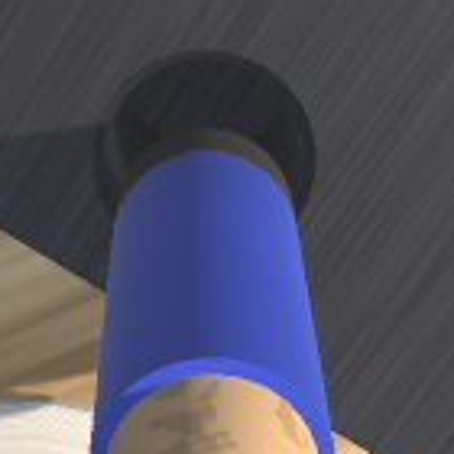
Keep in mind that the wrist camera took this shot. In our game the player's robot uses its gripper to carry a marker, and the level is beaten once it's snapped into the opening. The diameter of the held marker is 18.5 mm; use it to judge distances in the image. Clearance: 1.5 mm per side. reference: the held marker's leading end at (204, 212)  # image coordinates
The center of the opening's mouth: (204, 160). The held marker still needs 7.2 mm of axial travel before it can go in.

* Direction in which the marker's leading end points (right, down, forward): [-0.01, -0.35, 0.94]
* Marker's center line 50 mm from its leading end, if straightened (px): (200, 385)
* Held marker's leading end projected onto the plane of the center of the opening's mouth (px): (204, 192)
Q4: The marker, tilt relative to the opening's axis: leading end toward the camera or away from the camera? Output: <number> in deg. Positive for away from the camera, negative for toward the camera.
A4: 1
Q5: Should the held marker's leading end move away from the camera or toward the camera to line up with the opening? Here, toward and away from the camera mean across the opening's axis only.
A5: Toward
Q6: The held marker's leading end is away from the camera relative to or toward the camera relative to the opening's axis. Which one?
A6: Away
